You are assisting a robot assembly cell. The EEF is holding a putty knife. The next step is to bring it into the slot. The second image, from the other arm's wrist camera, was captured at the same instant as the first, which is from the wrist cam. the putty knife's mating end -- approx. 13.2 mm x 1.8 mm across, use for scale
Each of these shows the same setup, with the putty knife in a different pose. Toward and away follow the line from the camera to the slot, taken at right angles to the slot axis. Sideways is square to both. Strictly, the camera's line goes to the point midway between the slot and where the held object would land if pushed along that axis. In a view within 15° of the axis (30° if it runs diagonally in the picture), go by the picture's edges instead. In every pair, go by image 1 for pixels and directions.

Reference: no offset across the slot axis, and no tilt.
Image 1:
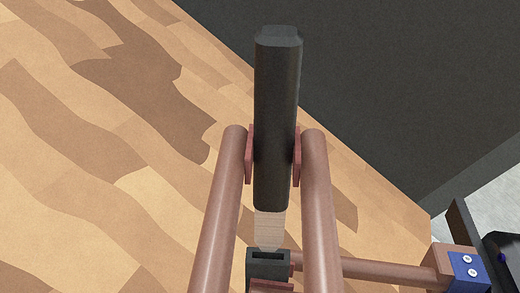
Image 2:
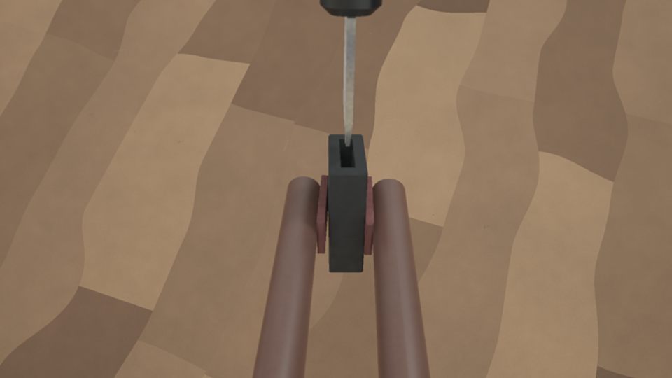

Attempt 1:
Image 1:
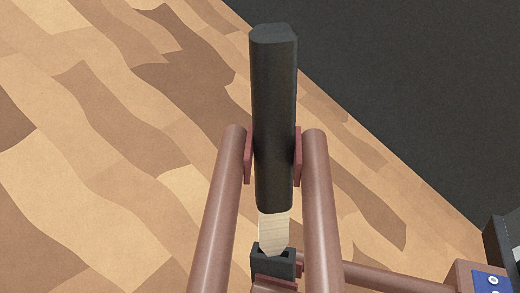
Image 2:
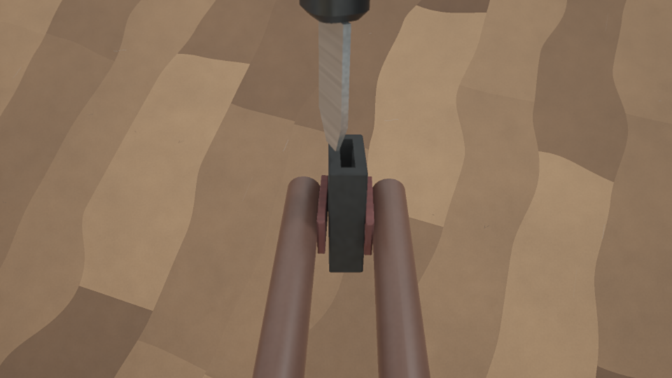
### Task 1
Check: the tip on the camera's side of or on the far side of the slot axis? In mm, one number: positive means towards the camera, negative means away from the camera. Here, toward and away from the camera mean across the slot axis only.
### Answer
4.0

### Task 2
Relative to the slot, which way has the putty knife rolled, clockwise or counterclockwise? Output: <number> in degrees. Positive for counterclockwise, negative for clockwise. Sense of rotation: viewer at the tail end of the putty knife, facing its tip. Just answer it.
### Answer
23

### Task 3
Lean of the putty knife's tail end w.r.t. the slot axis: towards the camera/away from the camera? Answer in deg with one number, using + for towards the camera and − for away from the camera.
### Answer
0

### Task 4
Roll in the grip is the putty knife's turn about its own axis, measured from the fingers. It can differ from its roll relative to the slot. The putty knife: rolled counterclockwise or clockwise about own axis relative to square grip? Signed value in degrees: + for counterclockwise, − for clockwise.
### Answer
13

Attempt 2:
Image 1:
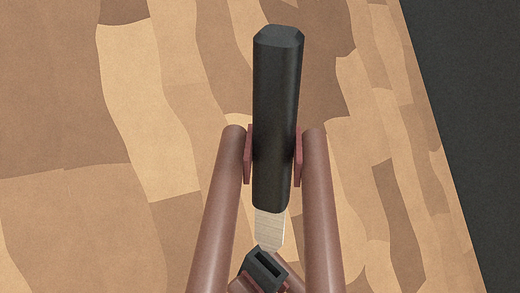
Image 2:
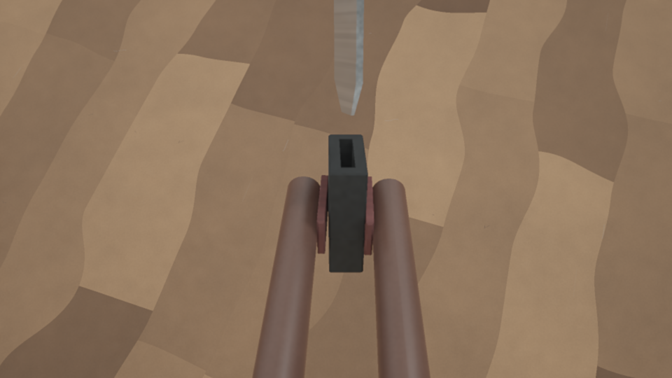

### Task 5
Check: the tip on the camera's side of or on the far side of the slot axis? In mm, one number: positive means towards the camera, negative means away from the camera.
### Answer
-0.9

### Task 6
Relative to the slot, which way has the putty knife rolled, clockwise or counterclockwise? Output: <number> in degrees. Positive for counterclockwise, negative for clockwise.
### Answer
22

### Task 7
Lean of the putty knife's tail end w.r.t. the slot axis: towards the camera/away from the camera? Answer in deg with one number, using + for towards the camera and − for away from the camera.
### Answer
-4

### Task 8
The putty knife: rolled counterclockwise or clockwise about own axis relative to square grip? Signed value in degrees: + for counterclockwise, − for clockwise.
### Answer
-16

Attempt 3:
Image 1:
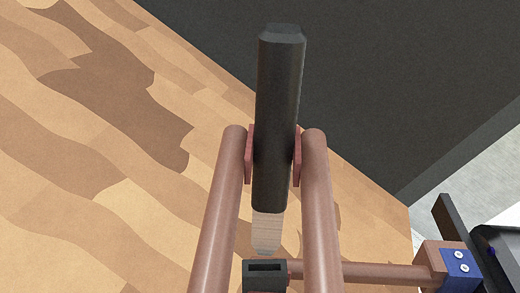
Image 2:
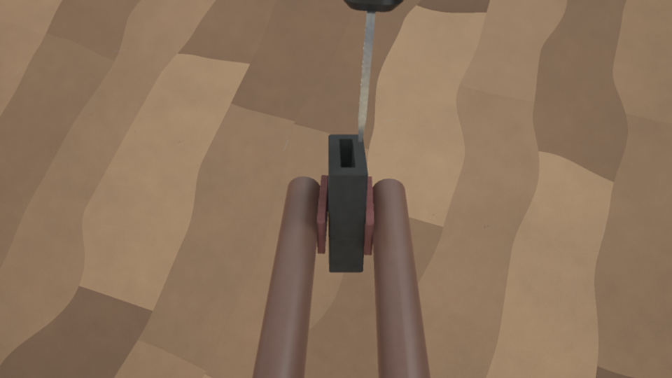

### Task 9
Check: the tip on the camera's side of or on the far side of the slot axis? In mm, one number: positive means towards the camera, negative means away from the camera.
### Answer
-3.4

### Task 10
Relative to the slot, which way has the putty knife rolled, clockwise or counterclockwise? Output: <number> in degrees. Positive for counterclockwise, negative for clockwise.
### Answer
-5

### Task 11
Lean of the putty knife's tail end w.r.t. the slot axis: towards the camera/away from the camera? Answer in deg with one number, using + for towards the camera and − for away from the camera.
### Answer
-2

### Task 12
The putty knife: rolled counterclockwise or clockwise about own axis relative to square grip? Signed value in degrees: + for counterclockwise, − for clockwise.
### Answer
0

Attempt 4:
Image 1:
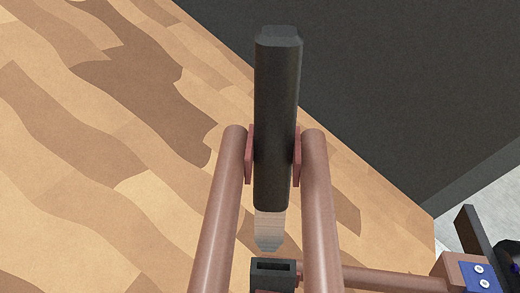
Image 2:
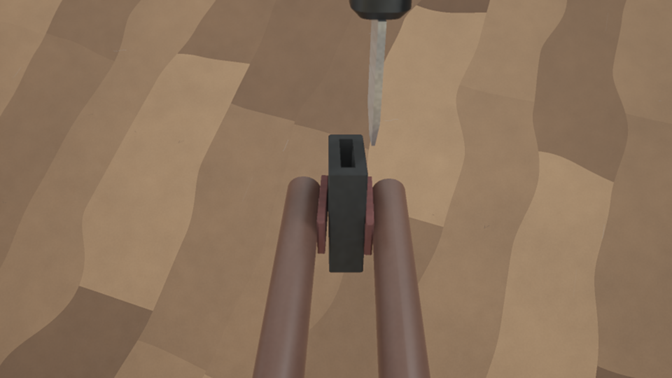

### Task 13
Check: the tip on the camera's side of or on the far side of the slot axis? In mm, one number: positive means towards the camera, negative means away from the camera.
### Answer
-6.6

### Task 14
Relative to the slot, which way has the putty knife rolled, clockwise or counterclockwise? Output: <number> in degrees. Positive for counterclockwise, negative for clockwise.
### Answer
1

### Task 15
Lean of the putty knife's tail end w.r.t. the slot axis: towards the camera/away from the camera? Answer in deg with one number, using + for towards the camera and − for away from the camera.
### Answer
0

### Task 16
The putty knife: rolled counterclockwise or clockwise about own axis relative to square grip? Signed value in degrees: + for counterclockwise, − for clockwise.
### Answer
1
